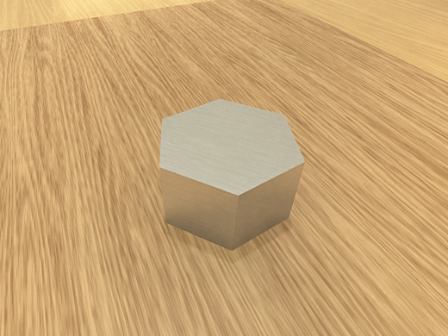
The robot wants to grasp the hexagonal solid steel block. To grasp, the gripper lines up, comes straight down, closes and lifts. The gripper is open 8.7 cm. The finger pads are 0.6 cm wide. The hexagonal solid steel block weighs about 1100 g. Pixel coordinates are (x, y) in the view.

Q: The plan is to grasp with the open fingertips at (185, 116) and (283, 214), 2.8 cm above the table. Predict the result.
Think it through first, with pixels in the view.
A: Way in: clear.
The fingers overlap it by 1.2 cm from their tips.
Width at the pads: 6.5 cm
Once gripped, the pads press on it head-on.
Weight: about 1100 g
Center of mass: (225, 168), 0.0 cm horizontally from the middle of where it's gripped
The pads can hold that.
Answer: It's held firmly, and lifts cleanly.
